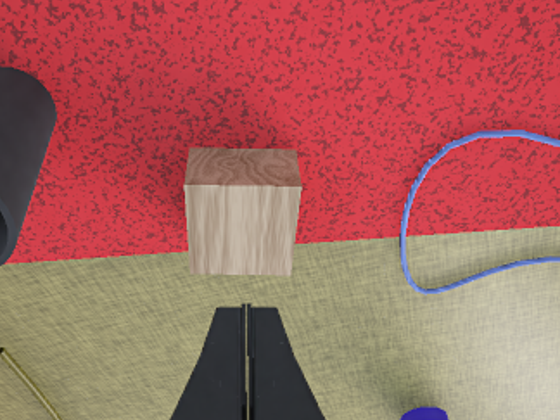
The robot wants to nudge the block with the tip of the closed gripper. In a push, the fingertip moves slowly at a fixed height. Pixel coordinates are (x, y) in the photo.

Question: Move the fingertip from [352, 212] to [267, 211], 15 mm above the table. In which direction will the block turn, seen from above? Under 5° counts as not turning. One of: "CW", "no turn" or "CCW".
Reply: no turn
